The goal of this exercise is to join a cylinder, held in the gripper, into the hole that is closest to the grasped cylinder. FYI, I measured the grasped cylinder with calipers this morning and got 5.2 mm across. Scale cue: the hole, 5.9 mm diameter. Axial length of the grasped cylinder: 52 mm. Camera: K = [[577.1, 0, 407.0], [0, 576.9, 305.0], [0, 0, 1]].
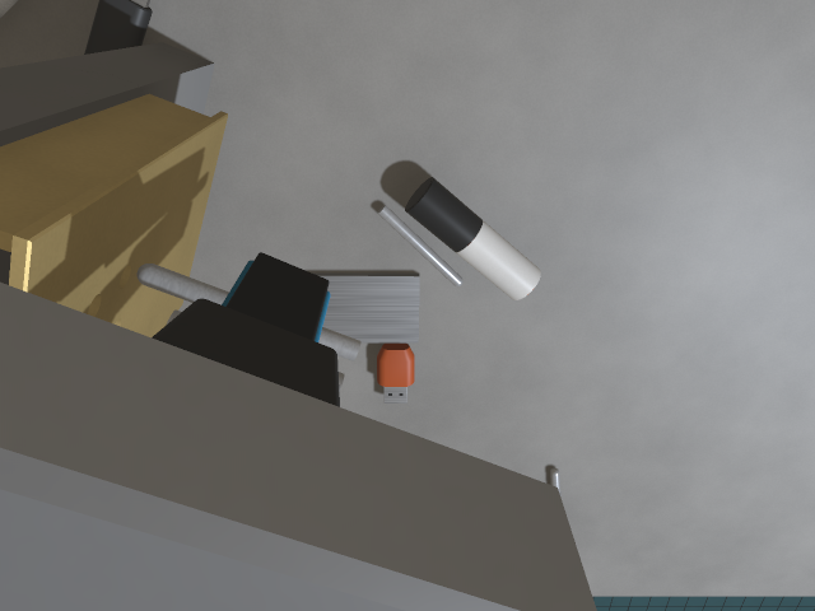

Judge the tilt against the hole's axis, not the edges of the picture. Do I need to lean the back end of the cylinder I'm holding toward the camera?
Yes.

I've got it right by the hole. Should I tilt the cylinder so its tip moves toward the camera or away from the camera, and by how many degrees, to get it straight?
Tip away from the camera, 3°

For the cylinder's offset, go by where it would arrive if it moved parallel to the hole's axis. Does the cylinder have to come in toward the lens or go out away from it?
out

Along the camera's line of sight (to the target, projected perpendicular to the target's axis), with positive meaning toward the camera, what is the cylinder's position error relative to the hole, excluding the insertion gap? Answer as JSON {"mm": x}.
{"mm": 3.3}
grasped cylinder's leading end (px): (138, 270)
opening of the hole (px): (125, 276)
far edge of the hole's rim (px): (128, 278)
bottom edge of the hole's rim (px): (120, 289)
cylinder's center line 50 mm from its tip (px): (350, 348)
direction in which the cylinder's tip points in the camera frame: [-0.91, -0.36, -0.22]
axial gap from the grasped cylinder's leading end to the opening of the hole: 2.9 mm
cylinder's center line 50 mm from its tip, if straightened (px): (354, 340)
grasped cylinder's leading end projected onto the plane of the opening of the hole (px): (124, 266)
